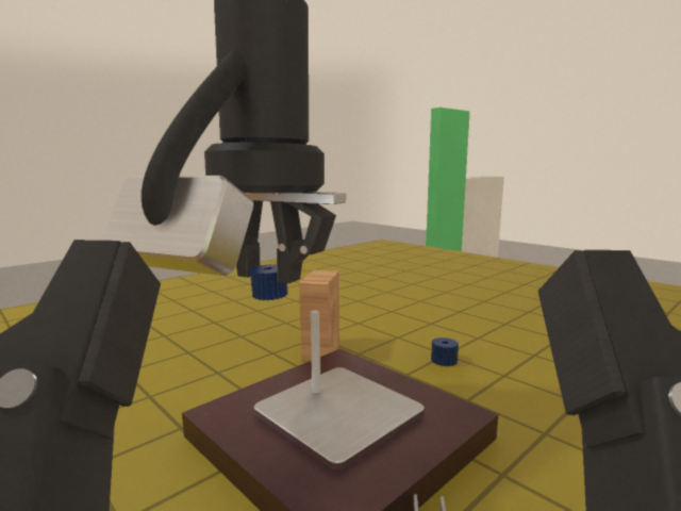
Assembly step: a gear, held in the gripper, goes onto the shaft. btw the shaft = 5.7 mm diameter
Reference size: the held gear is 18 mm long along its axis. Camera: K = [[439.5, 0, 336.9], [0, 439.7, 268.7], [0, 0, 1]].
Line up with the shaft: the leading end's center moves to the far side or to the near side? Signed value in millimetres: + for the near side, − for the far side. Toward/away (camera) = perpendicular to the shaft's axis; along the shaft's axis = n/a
11.8

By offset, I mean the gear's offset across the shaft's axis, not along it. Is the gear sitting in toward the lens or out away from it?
out

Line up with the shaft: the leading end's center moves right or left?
right

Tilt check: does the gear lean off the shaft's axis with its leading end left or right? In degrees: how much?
right, 2.0°
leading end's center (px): (270, 294)
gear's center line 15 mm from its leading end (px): (268, 272)
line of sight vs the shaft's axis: 70.9°
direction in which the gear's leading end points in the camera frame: [0.04, 0.96, 0.27]
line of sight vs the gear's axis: 71.6°
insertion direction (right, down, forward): [0.01, 0.97, 0.24]
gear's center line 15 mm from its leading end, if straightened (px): (269, 272)
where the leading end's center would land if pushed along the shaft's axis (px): (270, 307)
